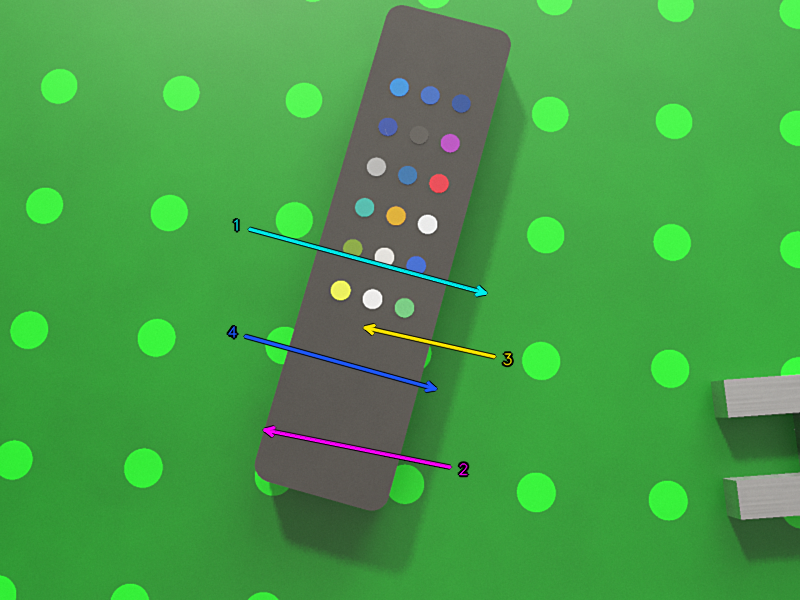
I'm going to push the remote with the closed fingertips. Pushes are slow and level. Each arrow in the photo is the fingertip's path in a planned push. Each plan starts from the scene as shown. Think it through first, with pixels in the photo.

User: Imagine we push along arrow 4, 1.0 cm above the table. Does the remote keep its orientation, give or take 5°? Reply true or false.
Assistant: Center of mass: [387, 252]
Path: [245, 336] to [434, 388]
Looking along the push, its line passes 4.5 cm right of the center of mass.
Pushing on the right turns it counterclockwise.
Answer: false

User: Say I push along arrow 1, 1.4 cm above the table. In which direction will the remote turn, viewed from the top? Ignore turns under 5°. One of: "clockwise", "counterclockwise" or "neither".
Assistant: Center of mass: [387, 252]
Path: [249, 229] to [485, 293]
Looking along the push, its line passes 0.6 cm right of the center of mass.
Pushing on the right turns it counterclockwise.
Answer: counterclockwise
